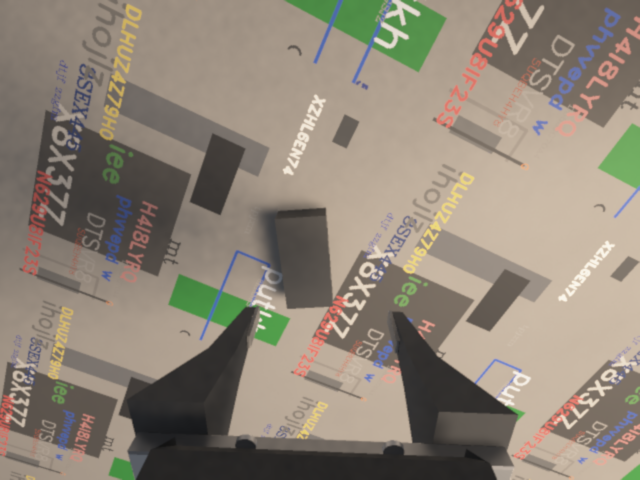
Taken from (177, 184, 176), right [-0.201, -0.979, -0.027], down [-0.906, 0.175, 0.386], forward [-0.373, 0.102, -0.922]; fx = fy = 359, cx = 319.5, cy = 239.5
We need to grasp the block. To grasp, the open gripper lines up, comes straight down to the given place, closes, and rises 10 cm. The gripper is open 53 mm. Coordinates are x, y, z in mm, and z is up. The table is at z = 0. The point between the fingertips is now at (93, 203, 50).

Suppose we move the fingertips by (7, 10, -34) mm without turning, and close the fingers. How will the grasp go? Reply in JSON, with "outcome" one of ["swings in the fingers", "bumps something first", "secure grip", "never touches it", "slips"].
{"outcome": "never touches it"}

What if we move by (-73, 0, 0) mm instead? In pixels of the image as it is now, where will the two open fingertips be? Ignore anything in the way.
(299, 435) and (407, 439)

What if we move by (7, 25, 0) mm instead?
(198, 306) and (326, 310)

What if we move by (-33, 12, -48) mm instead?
(270, 314) and (362, 317)

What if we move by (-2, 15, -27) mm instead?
(242, 289) and (350, 292)

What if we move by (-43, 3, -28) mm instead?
(285, 349) and (384, 353)
